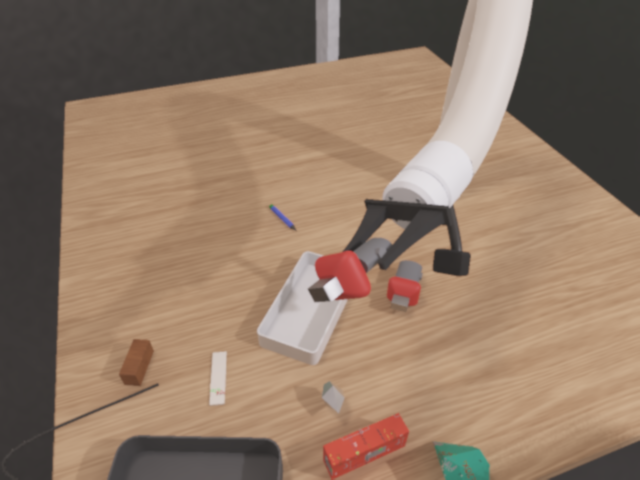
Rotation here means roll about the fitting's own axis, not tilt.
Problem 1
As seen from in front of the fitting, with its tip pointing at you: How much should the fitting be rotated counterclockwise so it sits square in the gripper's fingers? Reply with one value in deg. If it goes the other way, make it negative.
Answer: -19.2
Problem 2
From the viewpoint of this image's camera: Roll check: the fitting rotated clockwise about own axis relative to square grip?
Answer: no
